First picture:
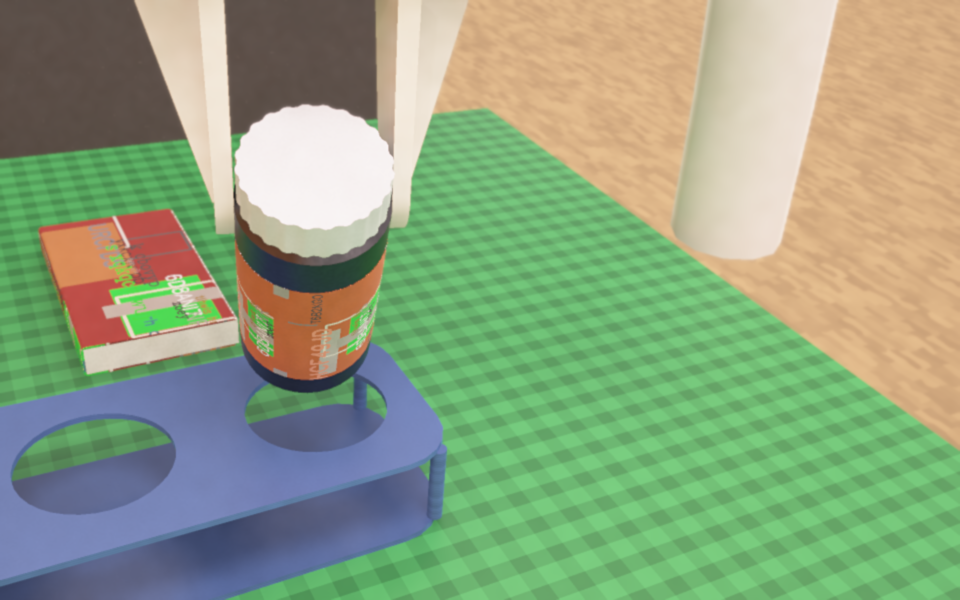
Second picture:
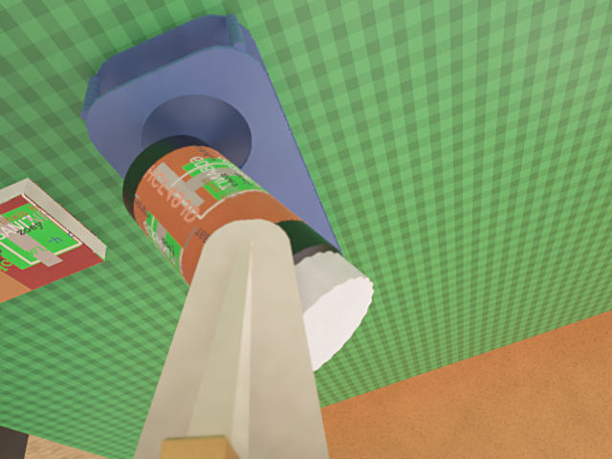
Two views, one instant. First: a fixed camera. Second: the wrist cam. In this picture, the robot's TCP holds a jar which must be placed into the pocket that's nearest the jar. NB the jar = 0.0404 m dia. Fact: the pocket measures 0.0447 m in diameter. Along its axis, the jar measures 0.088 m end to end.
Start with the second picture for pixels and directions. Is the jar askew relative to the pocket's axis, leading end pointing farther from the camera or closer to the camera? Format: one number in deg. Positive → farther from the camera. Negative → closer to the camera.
6
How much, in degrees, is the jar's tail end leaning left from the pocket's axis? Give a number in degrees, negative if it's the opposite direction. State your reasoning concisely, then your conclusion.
Leading end at [171, 181]
50 mm back along its center line: [246, 254]
If it were straight, that would be at [174, 283]
The difference has a component of 74.4 px right
At about 3.2 px/mm, that's 74.4 / 3.2 = 23.2 mm
Its tail end leans asin(23.2 / 50) = 28° that way, so its leading end points left
Answer: -28
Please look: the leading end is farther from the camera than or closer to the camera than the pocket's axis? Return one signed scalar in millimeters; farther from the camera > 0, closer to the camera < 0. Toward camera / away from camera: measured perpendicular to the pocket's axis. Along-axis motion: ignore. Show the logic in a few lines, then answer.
The second picture: leading end at [171, 181], pocket at [198, 144]
The first picture: leading end at [306, 338], pocket at [316, 406]
Let g be the gap along the axis, d the offset away from the second picture's camera, and s the offset to the right in the second picture
s ≈ -11.2 mm
In the second picture it looks 13.6 mm out along the axis: 0.57 g + 0.82 d + 0.04 s = 13.6
In the first picture it looks 21.7 mm out along the axis: 0.8 g + 0.07 d - 0.6 s = 21.7
Solving: g = 18.3 mm, d = 4.4 mm
Answer: 4.4
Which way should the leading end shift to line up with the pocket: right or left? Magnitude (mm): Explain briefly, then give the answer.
Leading end at [171, 181], pocket at [198, 144]
Gap along the axis ≈ 18.4 mm
Pushed straight in, it lands at [171, 153]
Its miss has a component of 27.9 px left
Scale that way ≈ 2.49 px/mm
Offset = 27.9 / 2.49 = 11.2 mm
Answer: Right, 11.2 mm
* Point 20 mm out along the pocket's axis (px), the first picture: [316, 354]
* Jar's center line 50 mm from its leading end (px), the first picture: [310, 251]
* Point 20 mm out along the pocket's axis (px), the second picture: [201, 174]
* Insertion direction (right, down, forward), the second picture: [-0.21, -0.73, 0.65]
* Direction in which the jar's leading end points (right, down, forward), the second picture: [-0.65, -0.55, 0.52]
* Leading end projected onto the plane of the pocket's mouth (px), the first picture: [306, 385]
